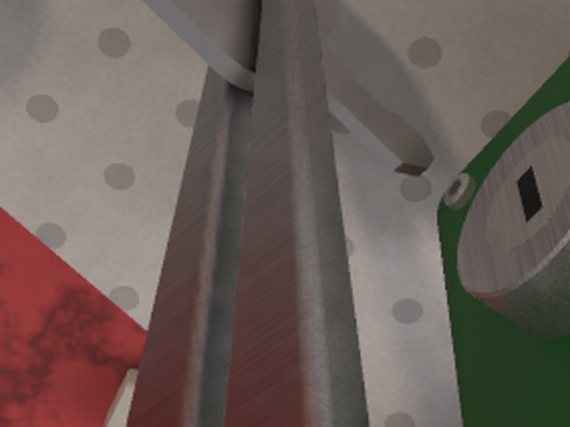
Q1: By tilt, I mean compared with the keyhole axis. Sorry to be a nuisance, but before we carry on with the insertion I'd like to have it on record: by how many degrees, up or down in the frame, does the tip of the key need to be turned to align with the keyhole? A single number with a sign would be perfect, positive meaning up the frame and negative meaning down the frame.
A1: +9.5°

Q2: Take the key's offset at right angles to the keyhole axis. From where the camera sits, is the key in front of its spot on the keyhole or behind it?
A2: behind

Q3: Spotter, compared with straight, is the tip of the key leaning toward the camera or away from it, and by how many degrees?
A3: Toward the camera, 12.2°

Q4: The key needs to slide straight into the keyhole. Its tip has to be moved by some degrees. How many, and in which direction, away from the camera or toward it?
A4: 12.2 degrees, away from the camera.
